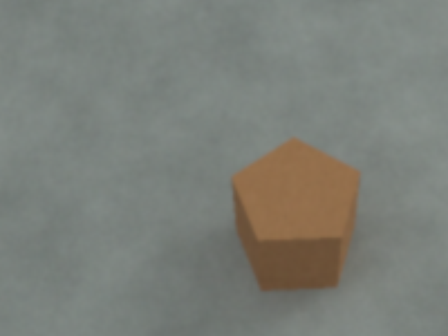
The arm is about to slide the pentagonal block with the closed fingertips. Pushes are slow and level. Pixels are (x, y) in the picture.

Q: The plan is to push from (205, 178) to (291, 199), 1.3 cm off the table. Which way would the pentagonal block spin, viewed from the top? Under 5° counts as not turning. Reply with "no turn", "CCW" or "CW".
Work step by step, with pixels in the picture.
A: In the picture, it goes mostly right.
The center of mass is at (296, 219). Projected to the push's height, it's at (296, 229).
The push's line passes above the center of mass.
Pushing right, above the center of mass, turns it clockwise.
Answer: CW
